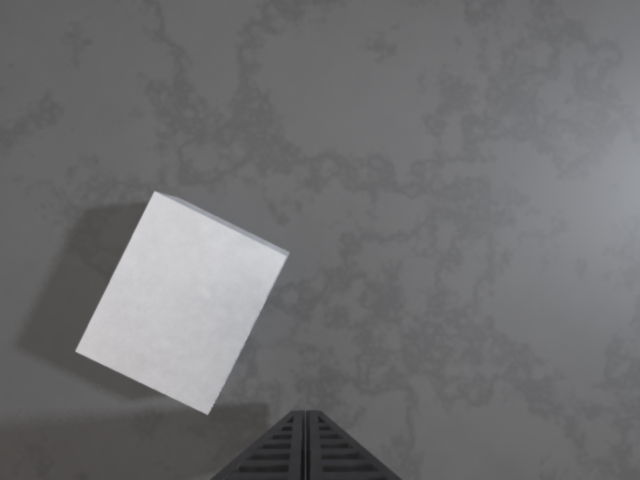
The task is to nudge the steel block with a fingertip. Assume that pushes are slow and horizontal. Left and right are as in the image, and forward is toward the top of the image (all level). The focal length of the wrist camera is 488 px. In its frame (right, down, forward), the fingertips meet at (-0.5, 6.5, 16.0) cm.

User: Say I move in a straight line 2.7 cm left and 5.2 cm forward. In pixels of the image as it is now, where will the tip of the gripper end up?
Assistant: (223, 279)

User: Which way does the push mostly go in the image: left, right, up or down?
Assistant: up

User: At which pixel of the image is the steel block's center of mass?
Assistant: (192, 297)

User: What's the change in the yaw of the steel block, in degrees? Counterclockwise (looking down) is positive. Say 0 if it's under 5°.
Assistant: 26

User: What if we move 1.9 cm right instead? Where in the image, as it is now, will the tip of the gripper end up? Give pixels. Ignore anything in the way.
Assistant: (363, 436)

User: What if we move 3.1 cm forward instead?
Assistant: (305, 343)

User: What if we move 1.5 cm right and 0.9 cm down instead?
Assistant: (349, 425)

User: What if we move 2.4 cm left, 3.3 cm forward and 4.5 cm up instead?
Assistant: (203, 378)

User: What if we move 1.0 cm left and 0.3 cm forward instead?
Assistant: (275, 426)
